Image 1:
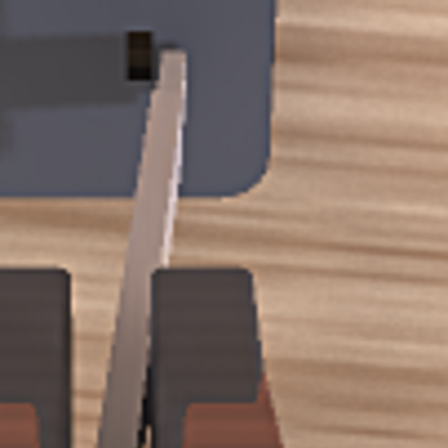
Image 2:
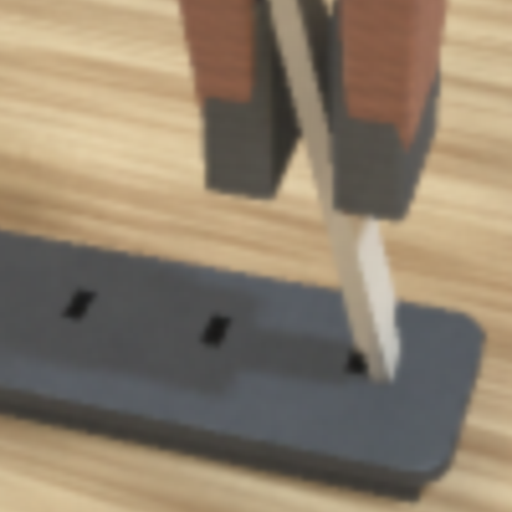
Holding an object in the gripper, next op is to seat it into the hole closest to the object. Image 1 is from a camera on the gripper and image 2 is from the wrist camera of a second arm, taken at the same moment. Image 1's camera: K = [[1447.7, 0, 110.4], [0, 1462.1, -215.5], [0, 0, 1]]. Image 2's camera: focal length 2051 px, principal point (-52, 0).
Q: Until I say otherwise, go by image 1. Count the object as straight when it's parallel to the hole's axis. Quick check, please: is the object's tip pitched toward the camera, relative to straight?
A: Yes

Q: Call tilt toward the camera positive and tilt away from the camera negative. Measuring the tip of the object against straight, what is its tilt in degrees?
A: +11°

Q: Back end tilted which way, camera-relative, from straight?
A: Away from the camera.

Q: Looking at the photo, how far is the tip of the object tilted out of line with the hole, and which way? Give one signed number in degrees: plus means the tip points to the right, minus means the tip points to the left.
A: 8°

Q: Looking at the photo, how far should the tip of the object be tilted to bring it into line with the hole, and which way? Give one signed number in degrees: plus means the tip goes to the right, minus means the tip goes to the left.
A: -8°

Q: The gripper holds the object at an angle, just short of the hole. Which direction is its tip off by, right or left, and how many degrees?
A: Right, 8 degrees

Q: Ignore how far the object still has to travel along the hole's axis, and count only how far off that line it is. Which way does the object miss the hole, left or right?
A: right

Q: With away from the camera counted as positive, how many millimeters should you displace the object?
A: -1.7 mm

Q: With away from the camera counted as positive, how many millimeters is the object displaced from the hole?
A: 1.7 mm
